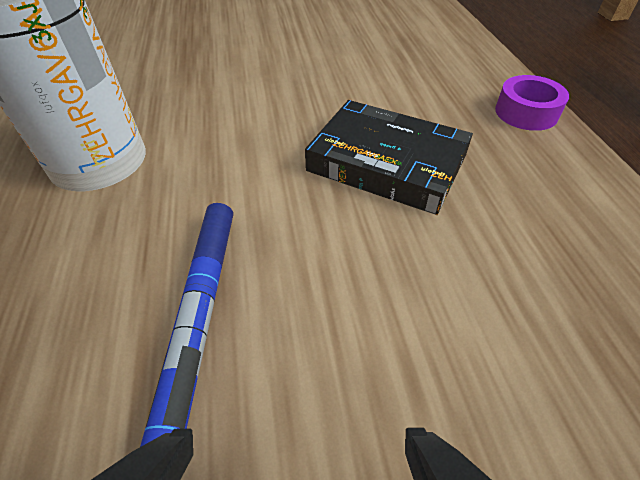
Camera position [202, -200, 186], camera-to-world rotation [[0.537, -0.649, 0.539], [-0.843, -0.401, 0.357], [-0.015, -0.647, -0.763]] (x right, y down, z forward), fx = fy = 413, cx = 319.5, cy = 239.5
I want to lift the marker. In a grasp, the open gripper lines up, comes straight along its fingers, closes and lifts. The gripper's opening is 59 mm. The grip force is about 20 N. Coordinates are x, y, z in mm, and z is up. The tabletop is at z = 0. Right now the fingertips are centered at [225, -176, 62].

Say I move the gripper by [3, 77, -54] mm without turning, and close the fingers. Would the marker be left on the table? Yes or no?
No

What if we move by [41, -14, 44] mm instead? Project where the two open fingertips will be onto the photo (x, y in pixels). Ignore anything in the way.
[312, 268] and [560, 266]

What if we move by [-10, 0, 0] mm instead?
[166, 477] and [388, 476]

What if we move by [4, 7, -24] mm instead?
[203, 438] and [380, 437]

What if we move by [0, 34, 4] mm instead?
[107, 373] and [303, 372]
